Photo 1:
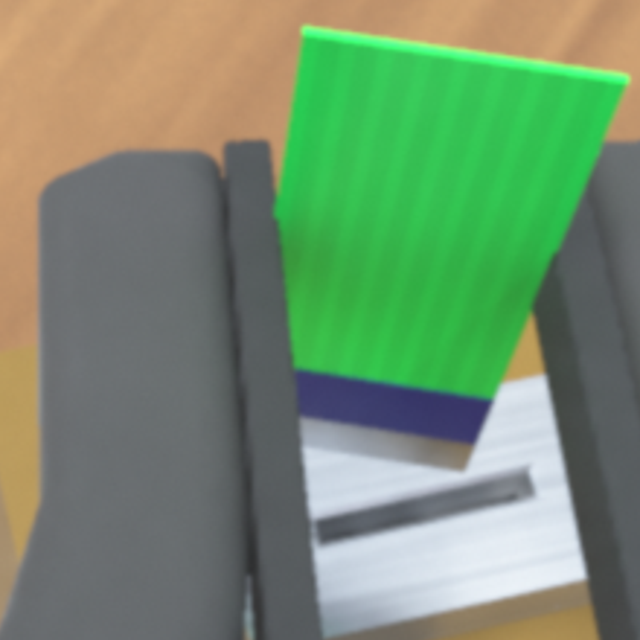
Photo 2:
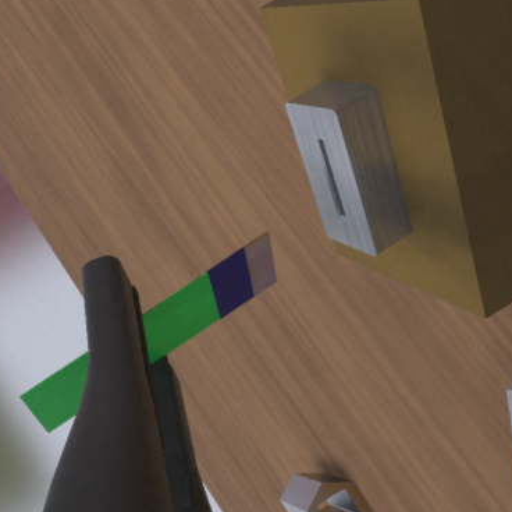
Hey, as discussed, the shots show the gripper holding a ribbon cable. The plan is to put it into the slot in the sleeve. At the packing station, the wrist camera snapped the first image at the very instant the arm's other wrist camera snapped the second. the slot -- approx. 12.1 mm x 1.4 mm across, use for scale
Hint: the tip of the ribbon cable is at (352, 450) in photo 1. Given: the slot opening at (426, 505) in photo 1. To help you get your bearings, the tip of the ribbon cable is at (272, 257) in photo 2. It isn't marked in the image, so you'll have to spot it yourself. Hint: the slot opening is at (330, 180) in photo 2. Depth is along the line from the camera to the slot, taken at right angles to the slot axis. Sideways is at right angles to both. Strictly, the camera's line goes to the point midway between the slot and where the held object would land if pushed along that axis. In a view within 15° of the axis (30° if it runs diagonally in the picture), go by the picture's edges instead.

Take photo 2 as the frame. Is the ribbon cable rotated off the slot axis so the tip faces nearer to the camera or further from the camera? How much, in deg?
1° nearer
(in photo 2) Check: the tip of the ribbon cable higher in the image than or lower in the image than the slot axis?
lower
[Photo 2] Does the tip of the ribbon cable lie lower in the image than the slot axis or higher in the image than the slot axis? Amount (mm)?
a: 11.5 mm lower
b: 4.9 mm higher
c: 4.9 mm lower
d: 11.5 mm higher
c
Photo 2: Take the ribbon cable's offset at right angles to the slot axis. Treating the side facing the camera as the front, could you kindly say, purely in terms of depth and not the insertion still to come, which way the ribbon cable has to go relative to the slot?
Toward the front
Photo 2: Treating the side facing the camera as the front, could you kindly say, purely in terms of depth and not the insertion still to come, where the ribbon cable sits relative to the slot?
Behind it
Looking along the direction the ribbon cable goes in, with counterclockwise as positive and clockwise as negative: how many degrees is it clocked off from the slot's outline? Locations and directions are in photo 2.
-23°
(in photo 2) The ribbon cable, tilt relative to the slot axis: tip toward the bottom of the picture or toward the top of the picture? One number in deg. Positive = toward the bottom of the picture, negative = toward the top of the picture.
-2
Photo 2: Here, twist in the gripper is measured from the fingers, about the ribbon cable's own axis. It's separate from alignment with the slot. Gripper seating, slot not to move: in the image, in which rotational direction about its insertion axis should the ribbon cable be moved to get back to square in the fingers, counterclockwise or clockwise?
Counterclockwise
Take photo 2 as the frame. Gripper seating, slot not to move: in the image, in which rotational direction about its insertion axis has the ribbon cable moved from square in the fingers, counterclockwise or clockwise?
Clockwise
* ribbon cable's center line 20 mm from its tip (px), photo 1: (397, 290)
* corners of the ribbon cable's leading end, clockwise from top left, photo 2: (267, 230), (269, 232), (276, 281), (275, 279)
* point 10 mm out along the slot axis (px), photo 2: (269, 217)
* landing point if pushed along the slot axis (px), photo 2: (340, 214)
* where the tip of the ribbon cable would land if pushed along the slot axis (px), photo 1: (323, 525)
